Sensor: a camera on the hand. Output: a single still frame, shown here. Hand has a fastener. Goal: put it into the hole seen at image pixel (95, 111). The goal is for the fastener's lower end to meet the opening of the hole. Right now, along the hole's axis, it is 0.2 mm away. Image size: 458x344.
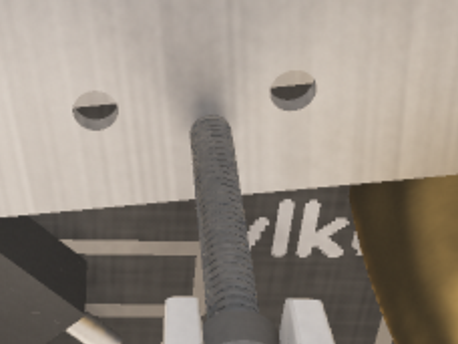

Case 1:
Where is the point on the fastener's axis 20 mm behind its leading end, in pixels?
(223, 240)

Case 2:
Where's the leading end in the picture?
(210, 131)

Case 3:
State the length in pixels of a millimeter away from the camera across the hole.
7.6

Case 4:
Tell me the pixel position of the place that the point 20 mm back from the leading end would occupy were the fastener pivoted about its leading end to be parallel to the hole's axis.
(224, 240)

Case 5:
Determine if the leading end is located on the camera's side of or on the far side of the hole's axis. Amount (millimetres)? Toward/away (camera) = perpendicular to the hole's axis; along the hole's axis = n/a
4 mm to the far side

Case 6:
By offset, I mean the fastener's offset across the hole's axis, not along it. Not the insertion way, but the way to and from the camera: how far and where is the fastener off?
4 mm too far from the camera

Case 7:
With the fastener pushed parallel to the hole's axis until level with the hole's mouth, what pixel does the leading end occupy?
(210, 131)

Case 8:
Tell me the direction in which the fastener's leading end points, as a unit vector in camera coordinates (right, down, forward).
[0.01, -0.68, 0.74]

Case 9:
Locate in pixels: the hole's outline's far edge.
(97, 130)

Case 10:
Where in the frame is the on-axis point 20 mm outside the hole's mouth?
(92, 218)
